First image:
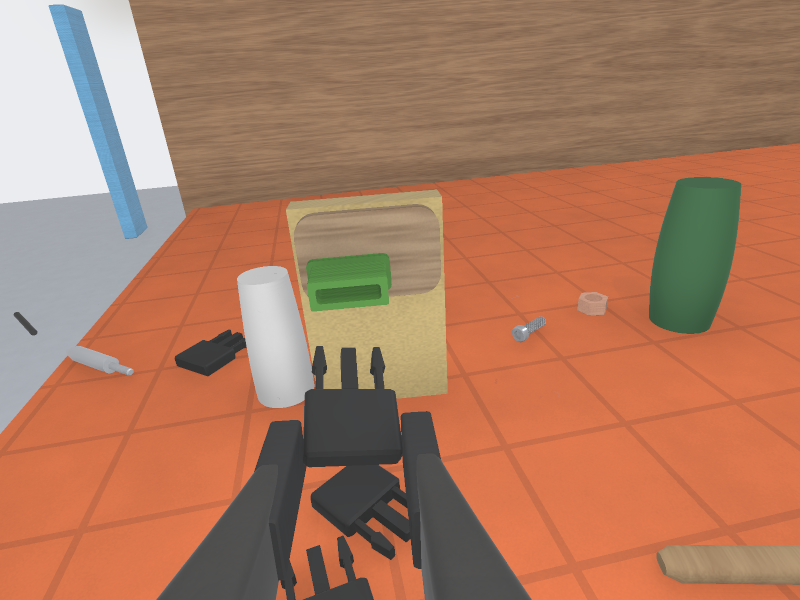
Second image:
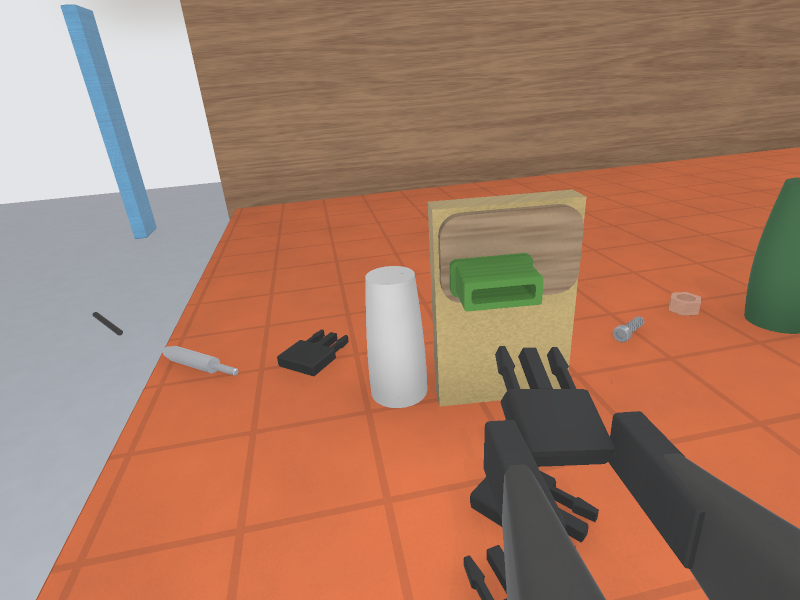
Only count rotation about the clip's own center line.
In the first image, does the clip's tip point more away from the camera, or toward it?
away
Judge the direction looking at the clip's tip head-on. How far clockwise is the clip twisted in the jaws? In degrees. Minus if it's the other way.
-10.2
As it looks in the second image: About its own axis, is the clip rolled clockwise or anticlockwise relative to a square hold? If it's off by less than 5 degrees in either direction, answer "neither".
clockwise
